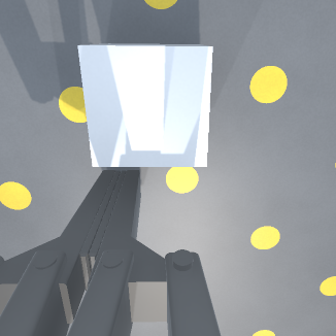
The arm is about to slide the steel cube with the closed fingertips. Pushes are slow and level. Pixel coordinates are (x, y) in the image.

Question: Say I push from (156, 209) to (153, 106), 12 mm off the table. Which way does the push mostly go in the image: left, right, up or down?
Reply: up

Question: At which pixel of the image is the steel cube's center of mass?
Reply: (152, 98)

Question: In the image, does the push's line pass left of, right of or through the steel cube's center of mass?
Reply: Through it

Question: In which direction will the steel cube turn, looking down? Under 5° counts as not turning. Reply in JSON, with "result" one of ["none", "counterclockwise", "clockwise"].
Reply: {"result": "none"}
